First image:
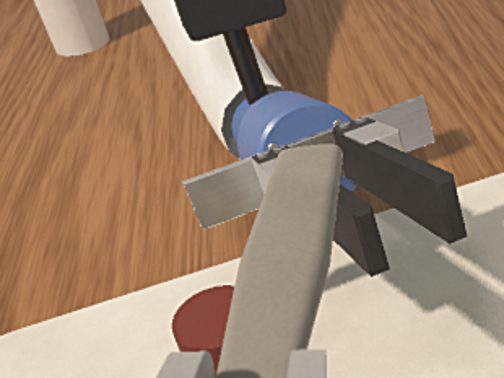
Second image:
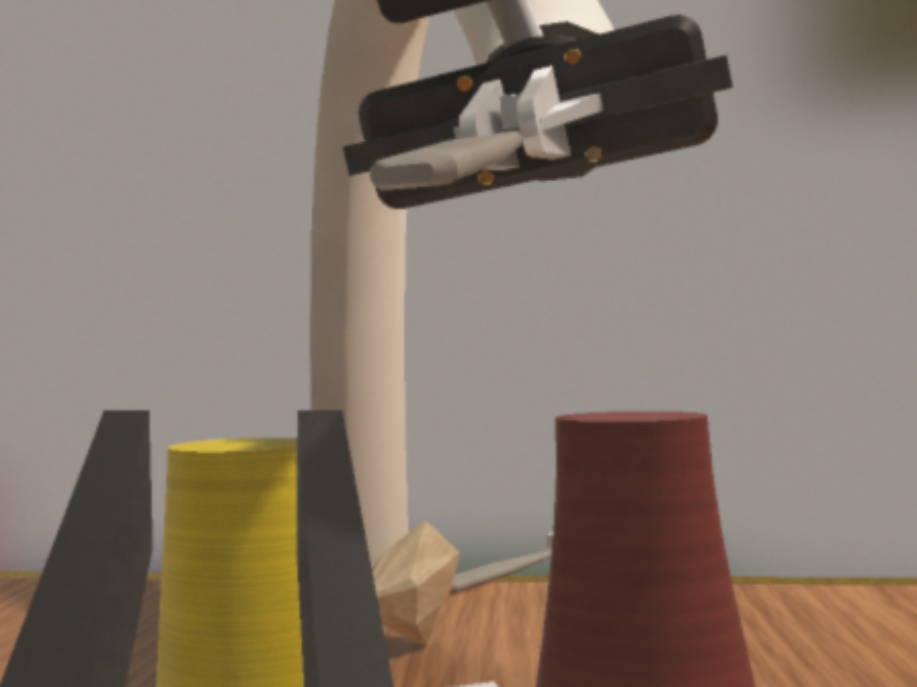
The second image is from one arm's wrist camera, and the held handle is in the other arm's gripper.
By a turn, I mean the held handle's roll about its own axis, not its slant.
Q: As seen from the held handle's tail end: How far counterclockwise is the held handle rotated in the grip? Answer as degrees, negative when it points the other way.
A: 7
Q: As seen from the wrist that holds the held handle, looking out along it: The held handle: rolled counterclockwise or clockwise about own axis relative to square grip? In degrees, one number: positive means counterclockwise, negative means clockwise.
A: 7
